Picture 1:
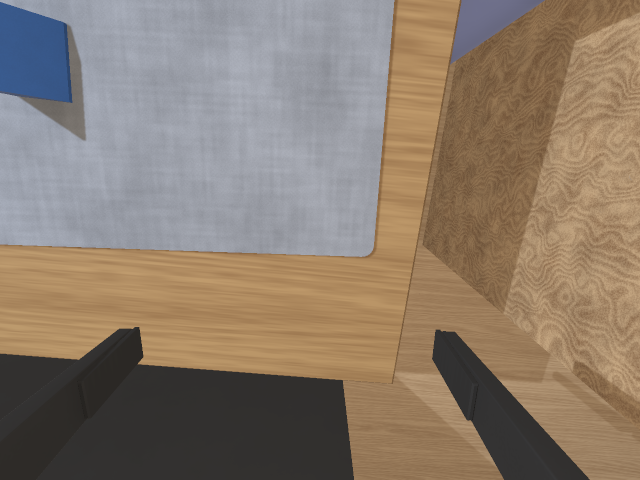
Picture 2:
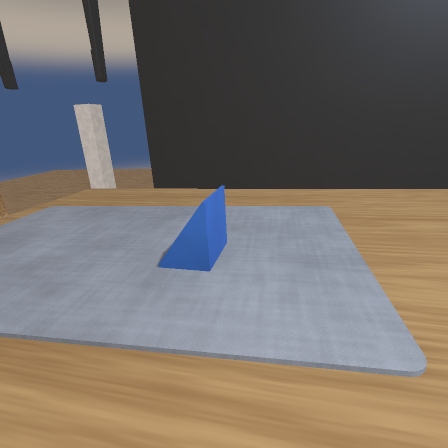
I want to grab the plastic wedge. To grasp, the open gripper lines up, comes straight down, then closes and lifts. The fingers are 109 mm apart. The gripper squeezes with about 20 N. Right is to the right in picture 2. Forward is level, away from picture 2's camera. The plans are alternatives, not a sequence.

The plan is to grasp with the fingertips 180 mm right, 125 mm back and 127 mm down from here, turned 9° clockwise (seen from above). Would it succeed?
No.

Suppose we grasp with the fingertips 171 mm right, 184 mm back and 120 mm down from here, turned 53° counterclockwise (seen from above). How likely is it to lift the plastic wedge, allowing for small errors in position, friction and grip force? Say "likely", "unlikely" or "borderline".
unlikely
